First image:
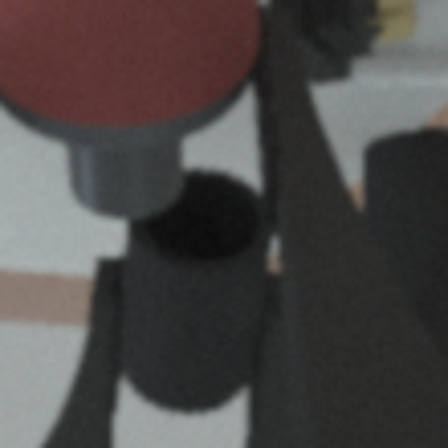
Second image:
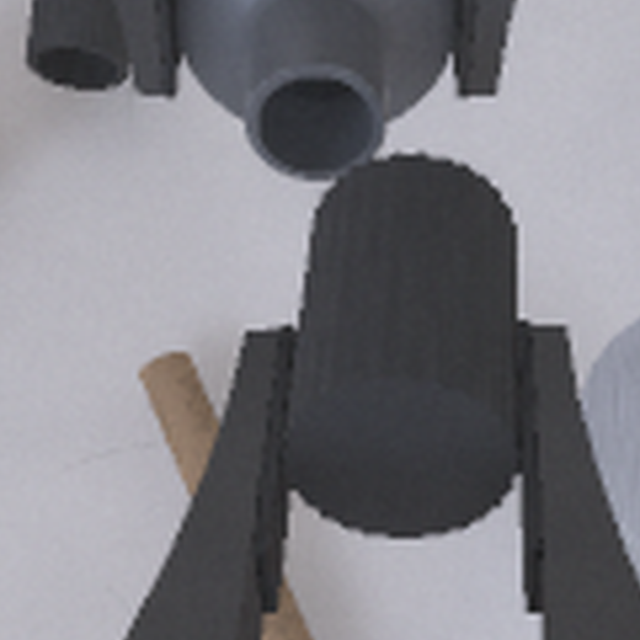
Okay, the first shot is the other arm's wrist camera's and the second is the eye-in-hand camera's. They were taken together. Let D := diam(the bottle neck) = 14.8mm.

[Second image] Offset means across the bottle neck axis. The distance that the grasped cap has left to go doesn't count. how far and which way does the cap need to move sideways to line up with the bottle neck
9.7 mm left
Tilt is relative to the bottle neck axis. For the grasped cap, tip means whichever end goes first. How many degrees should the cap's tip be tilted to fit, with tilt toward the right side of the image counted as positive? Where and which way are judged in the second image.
-4.5°
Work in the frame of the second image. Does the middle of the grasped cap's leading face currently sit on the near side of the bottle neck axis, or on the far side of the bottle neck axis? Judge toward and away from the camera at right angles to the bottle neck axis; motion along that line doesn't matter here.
far side
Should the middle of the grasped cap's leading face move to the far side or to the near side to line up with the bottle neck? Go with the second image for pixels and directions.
near side
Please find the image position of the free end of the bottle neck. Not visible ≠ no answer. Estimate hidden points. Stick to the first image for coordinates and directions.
(126, 181)
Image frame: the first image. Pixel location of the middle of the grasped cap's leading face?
(201, 217)
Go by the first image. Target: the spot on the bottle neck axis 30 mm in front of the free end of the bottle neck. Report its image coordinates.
(133, 332)
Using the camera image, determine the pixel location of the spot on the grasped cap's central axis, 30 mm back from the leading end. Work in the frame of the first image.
(185, 355)
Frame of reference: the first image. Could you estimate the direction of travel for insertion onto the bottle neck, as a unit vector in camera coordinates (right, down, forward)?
[-0.04, -0.79, -0.62]
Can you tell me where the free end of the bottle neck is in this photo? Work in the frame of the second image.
(315, 125)
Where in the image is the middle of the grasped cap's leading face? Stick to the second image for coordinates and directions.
(413, 236)
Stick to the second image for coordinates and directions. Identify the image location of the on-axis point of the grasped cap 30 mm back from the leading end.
(400, 454)
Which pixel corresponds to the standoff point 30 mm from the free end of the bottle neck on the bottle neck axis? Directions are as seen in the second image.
(313, 321)
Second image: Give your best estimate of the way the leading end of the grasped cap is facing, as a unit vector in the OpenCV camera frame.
[0.06, -0.70, 0.72]
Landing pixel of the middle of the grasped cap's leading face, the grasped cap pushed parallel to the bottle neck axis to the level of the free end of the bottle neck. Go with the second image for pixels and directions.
(409, 165)
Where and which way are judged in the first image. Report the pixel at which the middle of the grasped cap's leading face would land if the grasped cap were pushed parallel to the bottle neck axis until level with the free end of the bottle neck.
(201, 153)
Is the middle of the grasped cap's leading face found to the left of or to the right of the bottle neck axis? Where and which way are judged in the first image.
right
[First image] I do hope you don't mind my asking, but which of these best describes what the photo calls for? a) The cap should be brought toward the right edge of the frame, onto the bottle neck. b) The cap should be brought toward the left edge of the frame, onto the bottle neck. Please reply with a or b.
b
